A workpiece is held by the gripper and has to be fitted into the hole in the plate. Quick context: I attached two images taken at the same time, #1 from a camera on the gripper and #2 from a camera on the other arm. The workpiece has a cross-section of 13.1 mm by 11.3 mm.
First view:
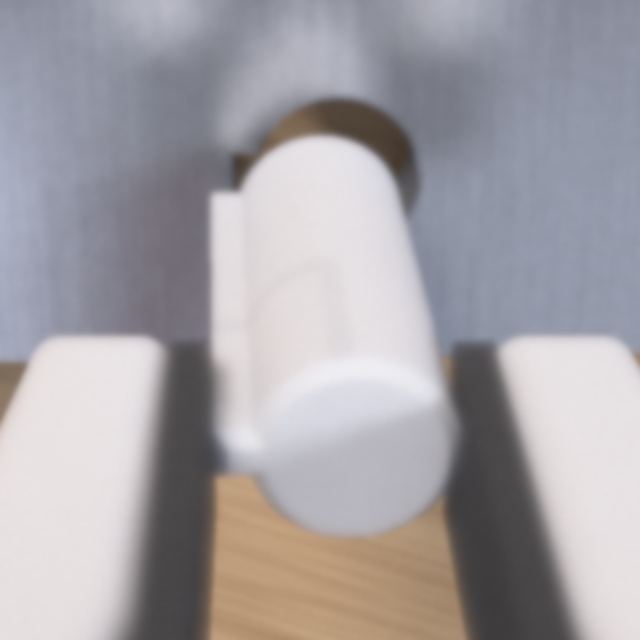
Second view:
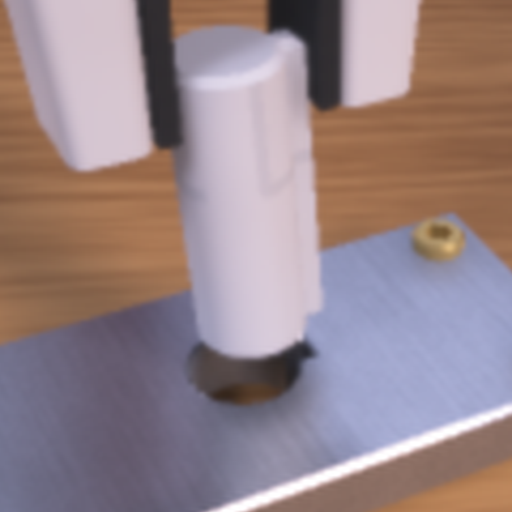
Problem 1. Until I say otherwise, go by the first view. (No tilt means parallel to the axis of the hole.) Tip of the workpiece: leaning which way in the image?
Left
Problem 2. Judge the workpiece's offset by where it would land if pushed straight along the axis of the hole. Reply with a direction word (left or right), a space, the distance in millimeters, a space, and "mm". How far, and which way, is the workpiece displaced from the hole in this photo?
left 1.6 mm
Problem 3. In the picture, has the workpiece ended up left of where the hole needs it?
Yes
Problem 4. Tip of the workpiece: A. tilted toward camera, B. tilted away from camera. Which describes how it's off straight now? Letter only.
A
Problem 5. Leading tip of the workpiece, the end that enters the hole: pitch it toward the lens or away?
Away
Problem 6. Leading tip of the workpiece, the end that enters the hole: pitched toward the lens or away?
Toward the lens
